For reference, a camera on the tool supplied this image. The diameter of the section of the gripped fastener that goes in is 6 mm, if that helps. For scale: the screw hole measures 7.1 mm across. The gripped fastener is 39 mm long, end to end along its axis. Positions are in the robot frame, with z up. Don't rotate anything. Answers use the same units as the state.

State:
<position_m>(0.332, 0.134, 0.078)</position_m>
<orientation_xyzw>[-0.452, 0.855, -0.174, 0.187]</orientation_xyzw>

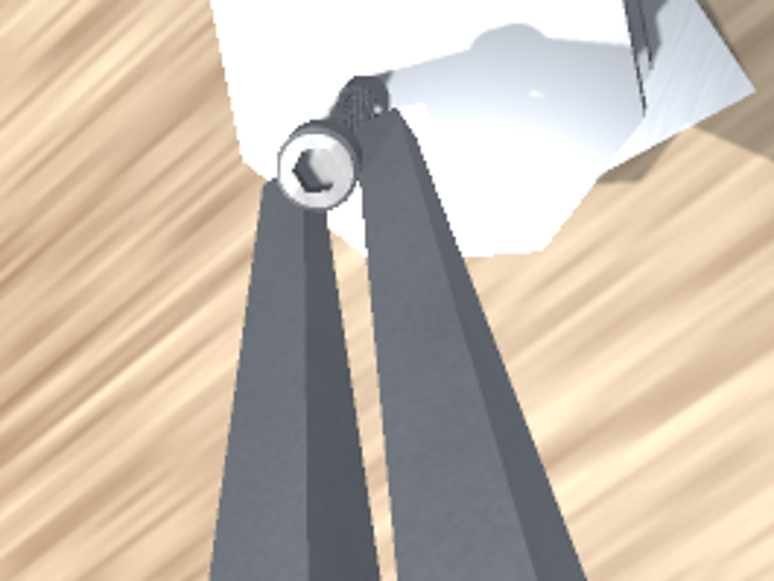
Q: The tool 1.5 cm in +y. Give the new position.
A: (0.332, 0.149, 0.078)
